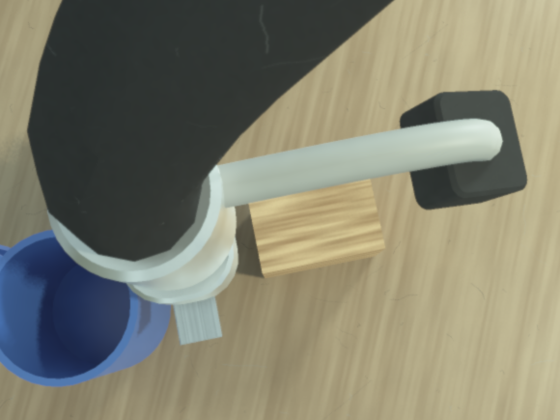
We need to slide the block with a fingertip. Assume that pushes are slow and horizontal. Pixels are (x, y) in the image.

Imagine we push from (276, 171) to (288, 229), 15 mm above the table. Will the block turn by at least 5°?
Yes.
